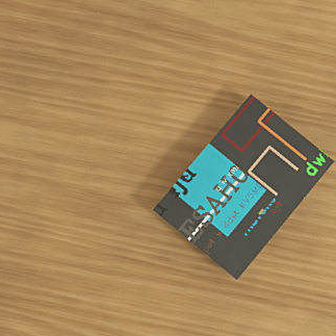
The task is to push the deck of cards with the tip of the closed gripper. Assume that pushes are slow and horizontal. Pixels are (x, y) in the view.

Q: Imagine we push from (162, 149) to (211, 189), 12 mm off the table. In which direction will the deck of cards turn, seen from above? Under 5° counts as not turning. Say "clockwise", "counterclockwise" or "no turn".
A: counterclockwise
